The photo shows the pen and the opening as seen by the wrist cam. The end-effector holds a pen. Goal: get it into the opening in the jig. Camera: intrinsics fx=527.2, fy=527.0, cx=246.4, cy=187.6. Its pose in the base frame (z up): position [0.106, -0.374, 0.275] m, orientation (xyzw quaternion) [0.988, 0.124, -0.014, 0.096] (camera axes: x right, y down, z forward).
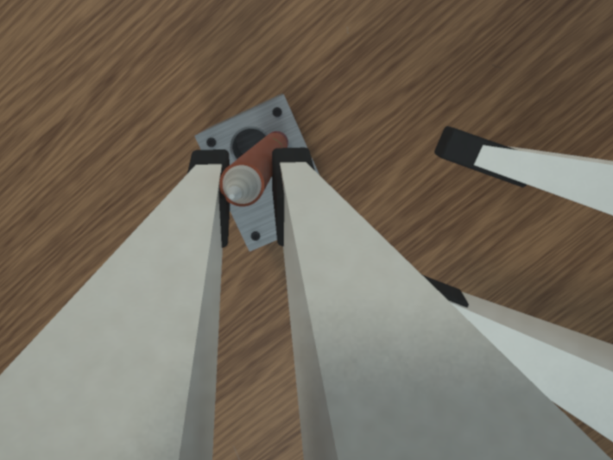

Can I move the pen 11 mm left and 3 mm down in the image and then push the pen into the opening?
No. Swing the pen's tail end 4° right, pivoting on its leading end. Then make that move, and guide it straight in.
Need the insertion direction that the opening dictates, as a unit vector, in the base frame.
[0.00, 0.00, -1.00]
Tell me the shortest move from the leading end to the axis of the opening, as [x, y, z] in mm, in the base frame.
[-10.0, -5.2, 0.0]
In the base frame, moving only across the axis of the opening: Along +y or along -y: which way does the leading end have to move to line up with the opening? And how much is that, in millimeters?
-y, 5 mm
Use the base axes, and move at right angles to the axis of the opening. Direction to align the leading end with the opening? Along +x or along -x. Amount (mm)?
-x, 10 mm
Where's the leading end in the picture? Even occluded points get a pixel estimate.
(276, 142)
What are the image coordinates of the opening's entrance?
(251, 147)
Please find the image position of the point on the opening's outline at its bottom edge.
(251, 166)
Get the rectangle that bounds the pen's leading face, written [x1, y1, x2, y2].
[267, 133, 286, 151]
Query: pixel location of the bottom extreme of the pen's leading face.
(276, 151)
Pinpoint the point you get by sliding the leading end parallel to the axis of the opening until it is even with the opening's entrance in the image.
(276, 141)
